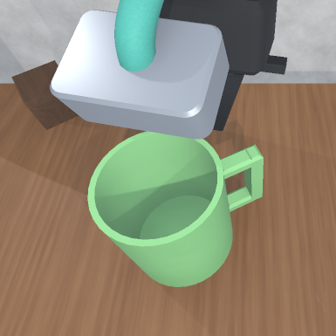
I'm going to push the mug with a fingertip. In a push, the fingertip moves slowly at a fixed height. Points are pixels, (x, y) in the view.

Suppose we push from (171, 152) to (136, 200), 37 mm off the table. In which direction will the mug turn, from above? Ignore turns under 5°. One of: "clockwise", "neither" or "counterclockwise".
counterclockwise
